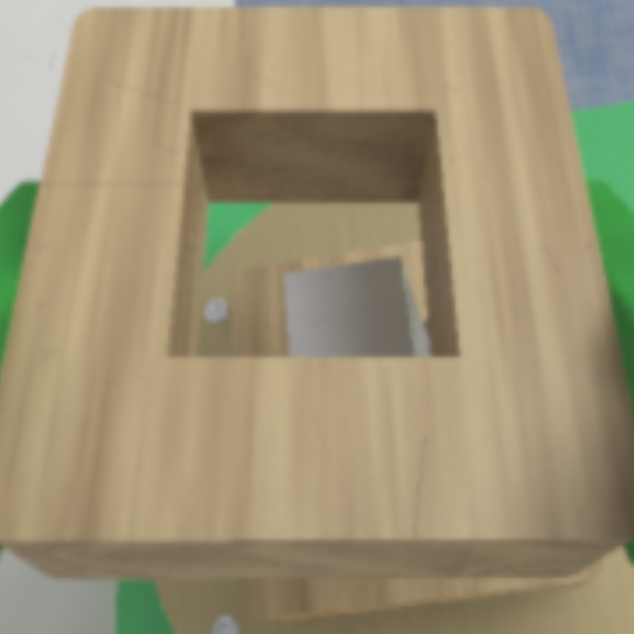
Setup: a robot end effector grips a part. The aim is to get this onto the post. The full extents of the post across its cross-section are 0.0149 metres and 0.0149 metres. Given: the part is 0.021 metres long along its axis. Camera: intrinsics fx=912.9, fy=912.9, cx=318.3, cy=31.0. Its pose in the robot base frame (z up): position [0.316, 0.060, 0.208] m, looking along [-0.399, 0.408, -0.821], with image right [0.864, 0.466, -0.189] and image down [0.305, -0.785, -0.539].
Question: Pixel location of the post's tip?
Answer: (348, 324)

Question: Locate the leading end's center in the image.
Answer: (313, 305)

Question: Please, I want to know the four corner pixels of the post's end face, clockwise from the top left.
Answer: (283, 274), (400, 255), (418, 379), (292, 397)

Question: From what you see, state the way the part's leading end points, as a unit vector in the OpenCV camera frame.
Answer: [0.00, 0.62, 0.79]

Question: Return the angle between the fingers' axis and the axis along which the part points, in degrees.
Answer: 49

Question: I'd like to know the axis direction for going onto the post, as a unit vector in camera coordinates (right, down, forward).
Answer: [0.19, 0.54, 0.82]

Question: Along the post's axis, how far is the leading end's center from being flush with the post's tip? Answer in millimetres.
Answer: 7 mm

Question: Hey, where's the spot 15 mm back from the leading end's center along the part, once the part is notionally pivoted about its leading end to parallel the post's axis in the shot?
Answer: (284, 261)

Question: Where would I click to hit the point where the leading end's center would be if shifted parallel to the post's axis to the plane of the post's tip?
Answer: (325, 323)

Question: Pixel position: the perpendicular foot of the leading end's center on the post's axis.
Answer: (337, 306)

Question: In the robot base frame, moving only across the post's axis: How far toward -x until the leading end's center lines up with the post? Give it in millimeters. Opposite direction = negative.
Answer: -3

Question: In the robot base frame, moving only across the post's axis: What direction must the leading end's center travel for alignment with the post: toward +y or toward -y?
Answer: +y

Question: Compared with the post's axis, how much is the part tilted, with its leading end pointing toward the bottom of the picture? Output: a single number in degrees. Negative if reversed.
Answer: 5

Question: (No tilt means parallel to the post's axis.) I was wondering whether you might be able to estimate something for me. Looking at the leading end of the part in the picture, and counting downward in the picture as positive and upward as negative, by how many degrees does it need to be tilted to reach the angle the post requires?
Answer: -5°

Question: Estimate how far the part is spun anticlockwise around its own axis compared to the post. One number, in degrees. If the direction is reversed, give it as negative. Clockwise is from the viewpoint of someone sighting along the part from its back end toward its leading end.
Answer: -5

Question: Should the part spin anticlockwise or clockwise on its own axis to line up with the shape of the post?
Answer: Anticlockwise

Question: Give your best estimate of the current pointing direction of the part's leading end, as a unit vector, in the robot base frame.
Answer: [-0.13, -0.17, -0.98]

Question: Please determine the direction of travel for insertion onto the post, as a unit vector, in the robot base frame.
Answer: [0.00, 0.00, -1.00]

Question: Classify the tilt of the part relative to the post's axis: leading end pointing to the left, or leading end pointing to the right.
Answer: Left

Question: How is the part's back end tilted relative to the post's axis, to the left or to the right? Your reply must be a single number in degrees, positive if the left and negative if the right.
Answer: -11
